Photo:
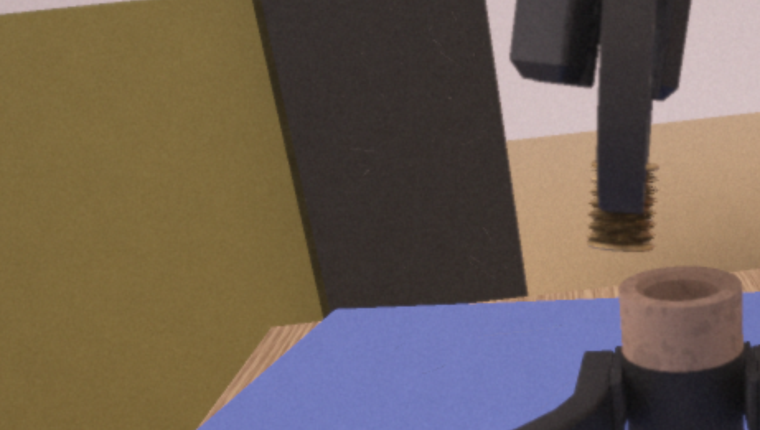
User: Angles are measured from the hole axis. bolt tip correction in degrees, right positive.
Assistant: 7
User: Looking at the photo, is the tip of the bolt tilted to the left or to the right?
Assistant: To the left.
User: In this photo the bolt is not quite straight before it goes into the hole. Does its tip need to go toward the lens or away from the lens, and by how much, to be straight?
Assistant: Away from the lens, 10°
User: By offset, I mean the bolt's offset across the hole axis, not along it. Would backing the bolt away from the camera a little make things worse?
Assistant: Yes
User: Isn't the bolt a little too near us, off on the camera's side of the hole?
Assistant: No
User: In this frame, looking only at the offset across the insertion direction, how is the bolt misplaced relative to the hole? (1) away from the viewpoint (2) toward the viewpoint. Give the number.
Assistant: 1
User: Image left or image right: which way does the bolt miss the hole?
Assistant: Image left
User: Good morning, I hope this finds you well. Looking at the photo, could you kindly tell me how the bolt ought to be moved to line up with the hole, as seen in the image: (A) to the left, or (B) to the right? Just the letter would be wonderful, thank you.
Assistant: B
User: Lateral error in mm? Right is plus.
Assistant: -8.2 mm
